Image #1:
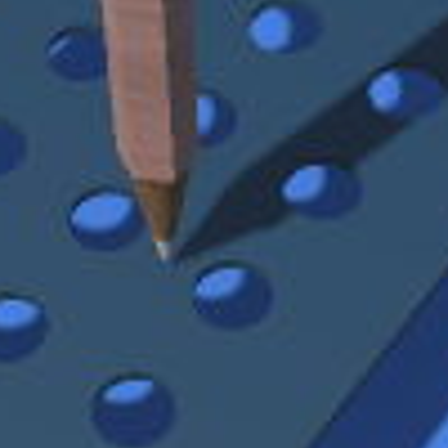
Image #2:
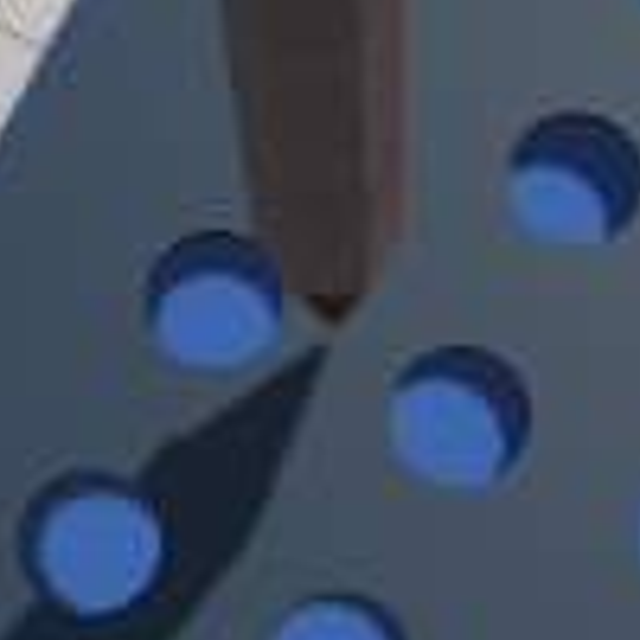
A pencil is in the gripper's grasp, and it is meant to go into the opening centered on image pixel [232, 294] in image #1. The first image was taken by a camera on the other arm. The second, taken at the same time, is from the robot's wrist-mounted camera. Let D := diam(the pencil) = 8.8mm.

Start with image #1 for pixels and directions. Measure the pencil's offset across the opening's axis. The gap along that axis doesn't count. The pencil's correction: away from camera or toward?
Toward the camera.
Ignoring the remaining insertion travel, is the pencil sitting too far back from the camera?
Yes.
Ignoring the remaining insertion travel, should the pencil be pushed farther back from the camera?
No.
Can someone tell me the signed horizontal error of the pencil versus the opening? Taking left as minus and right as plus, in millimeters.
-7.1 mm
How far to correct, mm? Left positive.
-7.1 mm
